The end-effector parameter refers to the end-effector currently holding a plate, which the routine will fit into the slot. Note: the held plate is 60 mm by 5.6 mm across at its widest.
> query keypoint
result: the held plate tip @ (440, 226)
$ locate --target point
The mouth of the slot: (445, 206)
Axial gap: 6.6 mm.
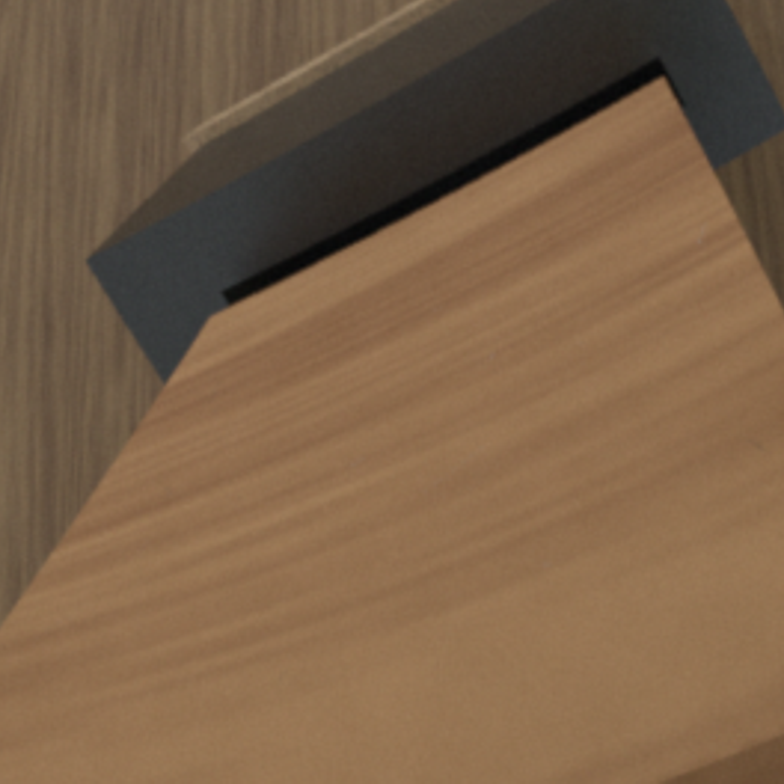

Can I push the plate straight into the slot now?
Yes. It's lined up and straight, so slide it straight in.

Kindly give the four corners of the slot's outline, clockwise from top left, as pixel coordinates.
(220, 291), (659, 55), (685, 105), (247, 334)

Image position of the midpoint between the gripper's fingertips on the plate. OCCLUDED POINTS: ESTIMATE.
(335, 589)

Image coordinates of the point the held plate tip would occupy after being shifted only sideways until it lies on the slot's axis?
(441, 224)

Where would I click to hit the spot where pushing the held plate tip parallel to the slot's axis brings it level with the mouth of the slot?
(444, 208)
